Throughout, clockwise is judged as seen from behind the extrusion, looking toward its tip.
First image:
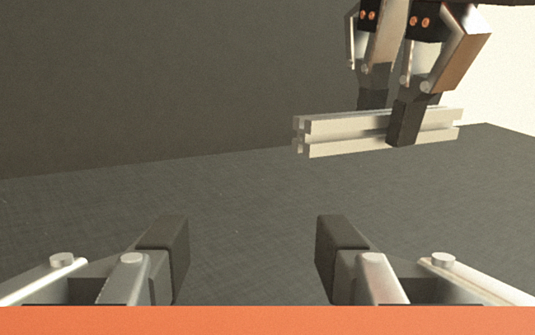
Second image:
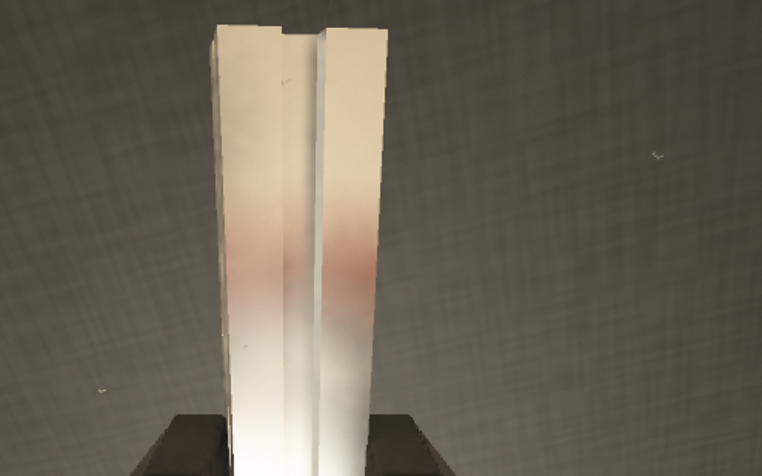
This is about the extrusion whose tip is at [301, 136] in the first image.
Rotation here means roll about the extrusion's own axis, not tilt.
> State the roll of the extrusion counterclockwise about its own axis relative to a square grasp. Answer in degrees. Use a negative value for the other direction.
-9
